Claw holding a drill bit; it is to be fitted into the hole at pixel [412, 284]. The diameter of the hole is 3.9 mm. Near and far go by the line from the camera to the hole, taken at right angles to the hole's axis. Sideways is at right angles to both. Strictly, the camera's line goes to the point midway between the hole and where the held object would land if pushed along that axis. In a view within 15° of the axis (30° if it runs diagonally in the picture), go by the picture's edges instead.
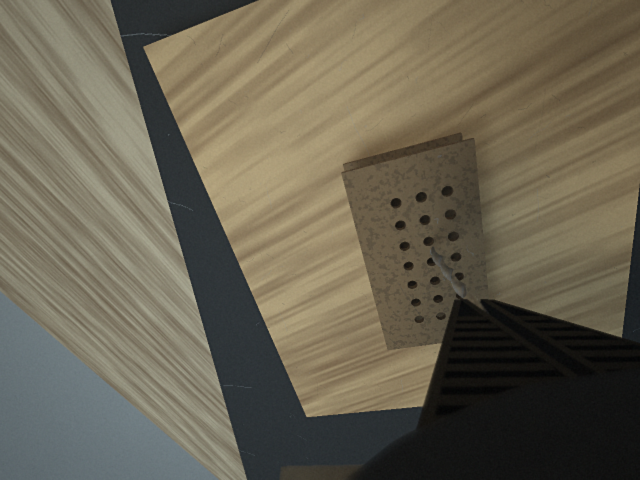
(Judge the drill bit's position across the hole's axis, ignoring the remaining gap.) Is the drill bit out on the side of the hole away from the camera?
No
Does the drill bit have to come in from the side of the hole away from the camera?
No
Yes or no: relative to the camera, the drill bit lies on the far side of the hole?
No
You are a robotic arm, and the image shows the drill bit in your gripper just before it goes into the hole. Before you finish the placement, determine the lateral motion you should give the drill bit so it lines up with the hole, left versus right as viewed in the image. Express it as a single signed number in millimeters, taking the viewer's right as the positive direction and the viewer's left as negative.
-11.2 mm
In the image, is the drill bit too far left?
No
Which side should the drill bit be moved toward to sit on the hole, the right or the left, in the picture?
left
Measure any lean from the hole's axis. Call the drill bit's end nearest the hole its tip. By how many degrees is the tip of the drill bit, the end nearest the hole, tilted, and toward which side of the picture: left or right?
7° to the left
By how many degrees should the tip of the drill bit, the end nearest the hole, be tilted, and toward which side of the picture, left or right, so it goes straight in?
7° to the right
